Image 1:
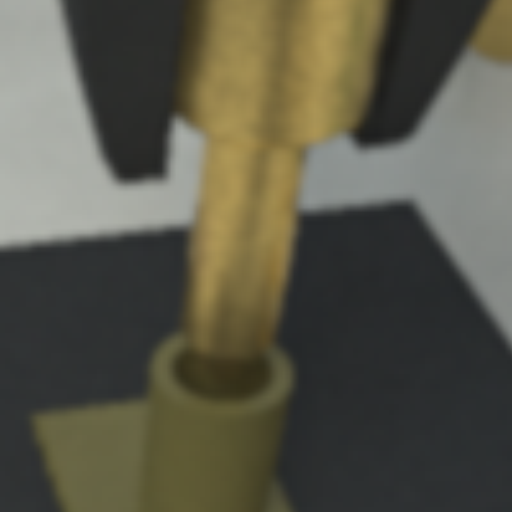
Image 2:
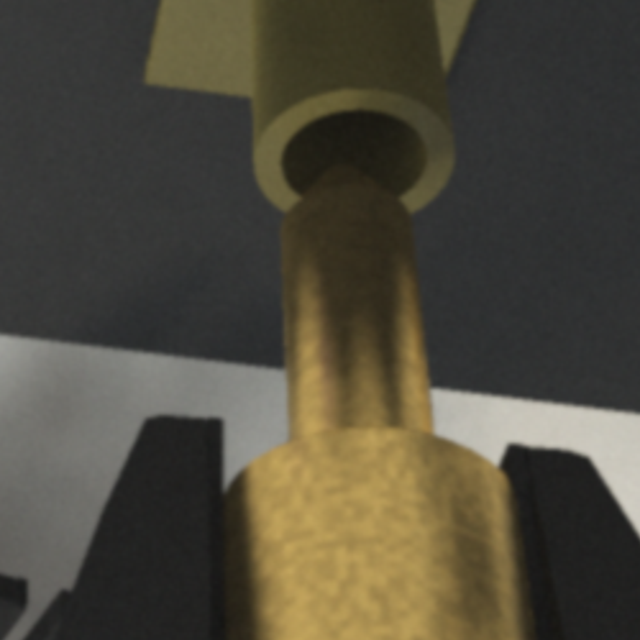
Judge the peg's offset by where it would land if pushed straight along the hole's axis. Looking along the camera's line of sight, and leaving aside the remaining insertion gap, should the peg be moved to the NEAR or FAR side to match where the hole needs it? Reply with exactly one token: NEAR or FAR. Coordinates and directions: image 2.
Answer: NEAR

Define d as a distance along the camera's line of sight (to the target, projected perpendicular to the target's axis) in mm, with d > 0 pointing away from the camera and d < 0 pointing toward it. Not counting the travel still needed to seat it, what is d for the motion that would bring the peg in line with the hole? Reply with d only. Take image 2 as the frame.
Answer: -1.3

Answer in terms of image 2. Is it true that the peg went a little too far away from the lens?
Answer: Yes

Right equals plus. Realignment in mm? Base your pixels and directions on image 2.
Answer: 1.0 mm

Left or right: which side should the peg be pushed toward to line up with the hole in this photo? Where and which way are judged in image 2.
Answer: right

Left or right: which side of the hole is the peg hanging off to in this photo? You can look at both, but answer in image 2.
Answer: left
